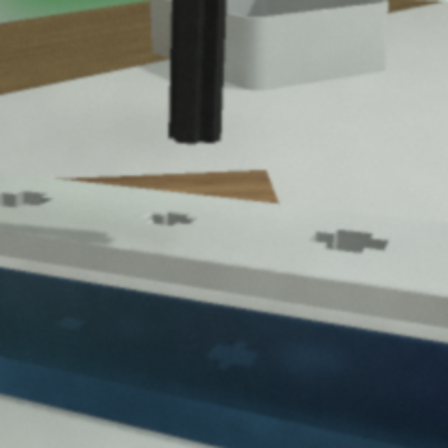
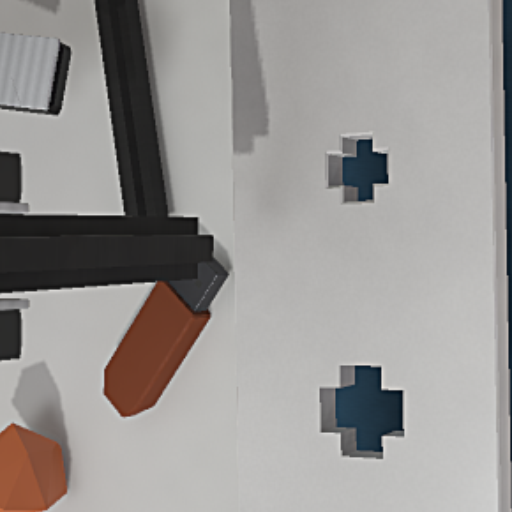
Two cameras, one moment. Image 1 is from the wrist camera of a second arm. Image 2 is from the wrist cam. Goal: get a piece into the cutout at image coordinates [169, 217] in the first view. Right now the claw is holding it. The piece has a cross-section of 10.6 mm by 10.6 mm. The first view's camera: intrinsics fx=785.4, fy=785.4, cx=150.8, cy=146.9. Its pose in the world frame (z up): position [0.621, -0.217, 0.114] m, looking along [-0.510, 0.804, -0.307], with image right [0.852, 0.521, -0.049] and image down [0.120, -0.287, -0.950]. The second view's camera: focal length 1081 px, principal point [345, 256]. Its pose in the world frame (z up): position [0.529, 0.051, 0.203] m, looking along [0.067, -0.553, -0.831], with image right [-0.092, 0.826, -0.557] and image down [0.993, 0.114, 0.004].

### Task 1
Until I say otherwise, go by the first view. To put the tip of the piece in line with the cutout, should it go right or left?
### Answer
Left
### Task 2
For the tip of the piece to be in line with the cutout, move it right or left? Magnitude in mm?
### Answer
6 mm left
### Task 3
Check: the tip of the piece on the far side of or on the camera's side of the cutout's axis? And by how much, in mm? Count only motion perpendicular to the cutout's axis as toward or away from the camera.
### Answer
25 mm to the camera's side
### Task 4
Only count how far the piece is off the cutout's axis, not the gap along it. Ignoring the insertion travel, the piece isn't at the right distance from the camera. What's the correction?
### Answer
Move it farther from the camera.
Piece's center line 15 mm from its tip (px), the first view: [196, 71]
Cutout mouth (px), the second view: [356, 168]
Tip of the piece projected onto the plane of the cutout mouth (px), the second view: [259, 248]
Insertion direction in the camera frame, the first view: [-0.01, 0.98, 0.18]
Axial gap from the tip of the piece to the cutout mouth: 25 mm
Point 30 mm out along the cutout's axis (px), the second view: [277, 154]
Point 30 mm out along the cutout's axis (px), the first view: [171, 100]
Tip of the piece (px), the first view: [194, 139]
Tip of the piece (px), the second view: [188, 247]
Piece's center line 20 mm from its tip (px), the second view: [113, 249]
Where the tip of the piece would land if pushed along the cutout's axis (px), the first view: [192, 248]
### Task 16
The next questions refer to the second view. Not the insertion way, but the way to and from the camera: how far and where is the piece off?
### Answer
19 mm too far from the camera
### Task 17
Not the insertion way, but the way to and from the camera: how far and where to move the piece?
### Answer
19 mm closer to the camera
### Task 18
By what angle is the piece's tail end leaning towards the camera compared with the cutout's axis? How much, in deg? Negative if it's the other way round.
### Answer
-1
